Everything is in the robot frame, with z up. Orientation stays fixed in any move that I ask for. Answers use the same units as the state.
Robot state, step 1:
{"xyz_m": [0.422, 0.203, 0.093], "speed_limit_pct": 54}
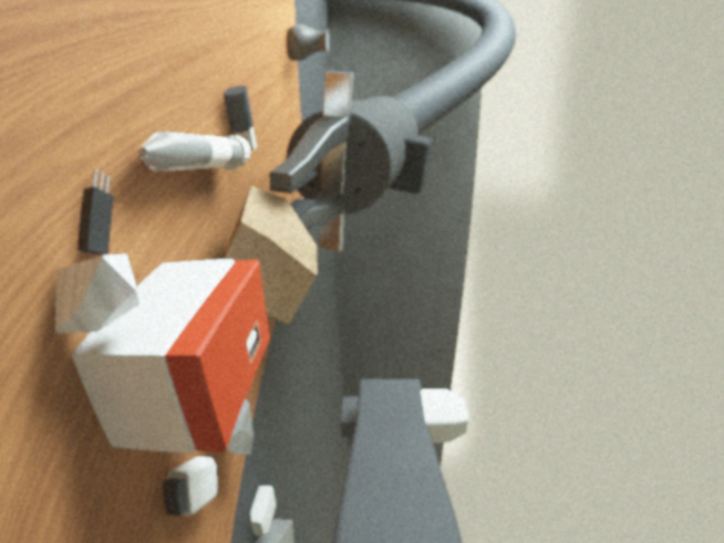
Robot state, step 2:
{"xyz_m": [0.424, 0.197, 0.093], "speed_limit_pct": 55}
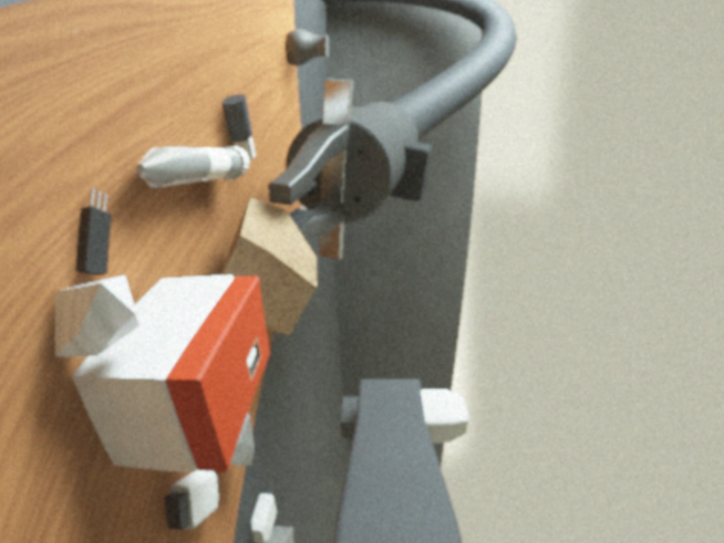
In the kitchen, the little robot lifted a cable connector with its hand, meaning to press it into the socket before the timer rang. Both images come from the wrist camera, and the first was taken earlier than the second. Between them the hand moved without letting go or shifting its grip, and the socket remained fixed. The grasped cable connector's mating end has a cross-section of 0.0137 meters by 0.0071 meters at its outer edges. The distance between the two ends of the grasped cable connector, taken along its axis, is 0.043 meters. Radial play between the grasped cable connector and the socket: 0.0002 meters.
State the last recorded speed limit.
55%

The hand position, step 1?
[0.422, 0.203, 0.093]
